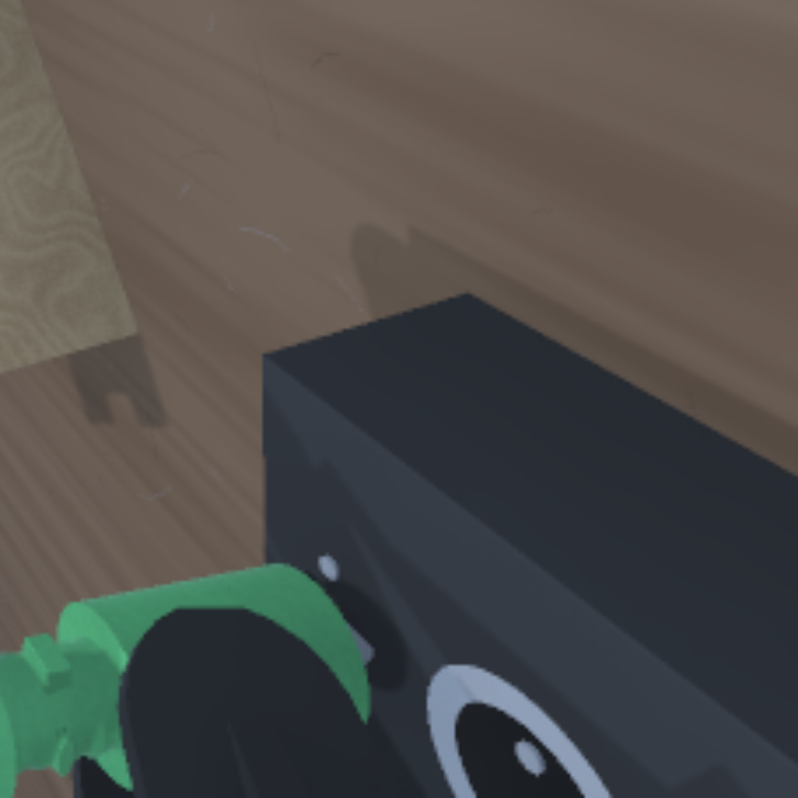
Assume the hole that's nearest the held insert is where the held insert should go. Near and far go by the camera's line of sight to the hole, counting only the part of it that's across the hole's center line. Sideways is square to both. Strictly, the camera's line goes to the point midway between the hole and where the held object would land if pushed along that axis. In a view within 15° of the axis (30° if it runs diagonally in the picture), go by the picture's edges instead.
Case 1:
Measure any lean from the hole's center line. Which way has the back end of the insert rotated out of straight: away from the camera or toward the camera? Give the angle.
Toward the camera, 7°
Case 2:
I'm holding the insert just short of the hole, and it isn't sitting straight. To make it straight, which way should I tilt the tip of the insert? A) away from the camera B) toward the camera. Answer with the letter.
B
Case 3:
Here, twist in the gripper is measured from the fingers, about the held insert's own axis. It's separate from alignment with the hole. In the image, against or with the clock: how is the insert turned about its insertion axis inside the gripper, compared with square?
against the clock
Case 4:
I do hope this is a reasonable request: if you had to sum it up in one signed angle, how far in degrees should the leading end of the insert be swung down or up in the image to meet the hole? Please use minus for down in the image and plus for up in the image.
+5°
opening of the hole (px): (331, 605)
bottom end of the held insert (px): (356, 637)
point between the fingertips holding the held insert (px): (177, 651)
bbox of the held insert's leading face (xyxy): [339, 618, 373, 657]
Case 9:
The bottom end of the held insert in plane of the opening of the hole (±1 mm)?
yes
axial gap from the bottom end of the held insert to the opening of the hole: 0 mm
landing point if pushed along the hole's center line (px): (358, 636)
